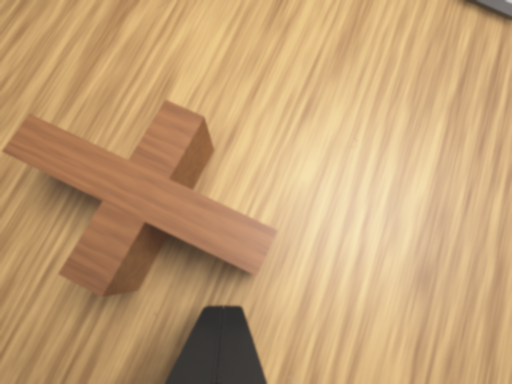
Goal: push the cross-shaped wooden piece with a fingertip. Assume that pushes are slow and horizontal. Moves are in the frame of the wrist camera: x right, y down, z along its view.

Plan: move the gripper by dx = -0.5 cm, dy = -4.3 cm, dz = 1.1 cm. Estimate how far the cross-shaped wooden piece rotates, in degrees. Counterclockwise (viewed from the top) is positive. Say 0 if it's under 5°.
28
